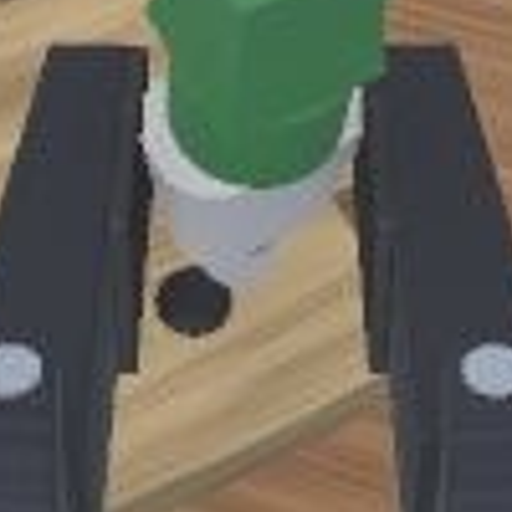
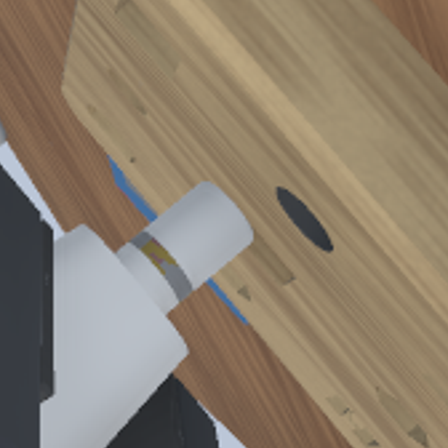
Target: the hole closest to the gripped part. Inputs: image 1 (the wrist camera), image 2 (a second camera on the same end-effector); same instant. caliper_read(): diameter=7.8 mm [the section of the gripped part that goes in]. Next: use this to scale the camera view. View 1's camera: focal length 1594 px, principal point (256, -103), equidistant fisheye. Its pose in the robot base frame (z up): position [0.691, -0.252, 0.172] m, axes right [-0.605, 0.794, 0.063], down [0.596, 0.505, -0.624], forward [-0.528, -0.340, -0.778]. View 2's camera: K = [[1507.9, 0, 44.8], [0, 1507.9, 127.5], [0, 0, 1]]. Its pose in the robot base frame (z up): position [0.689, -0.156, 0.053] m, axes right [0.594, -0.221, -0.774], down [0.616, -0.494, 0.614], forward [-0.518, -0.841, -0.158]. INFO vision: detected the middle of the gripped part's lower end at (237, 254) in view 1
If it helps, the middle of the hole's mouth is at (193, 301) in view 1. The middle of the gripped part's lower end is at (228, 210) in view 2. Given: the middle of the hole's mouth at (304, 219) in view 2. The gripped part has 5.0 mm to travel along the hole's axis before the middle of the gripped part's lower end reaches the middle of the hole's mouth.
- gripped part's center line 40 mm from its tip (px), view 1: (263, 52)
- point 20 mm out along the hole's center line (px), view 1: (199, 216)
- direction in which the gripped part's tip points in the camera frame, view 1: [-0.06, 0.62, 0.79]
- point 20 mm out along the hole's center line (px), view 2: (150, 348)
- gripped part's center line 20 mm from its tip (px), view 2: (74, 338)
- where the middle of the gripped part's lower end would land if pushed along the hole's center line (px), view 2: (266, 178)
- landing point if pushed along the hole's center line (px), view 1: (235, 275)
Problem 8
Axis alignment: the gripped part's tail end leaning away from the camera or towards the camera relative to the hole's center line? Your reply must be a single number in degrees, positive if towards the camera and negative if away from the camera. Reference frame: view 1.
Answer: +0.7
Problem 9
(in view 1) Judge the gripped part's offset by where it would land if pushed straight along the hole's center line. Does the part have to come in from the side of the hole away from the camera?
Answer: Yes
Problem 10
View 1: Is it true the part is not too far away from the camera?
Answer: No
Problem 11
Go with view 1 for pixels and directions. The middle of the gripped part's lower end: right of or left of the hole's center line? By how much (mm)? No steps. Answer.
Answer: right, 4 mm
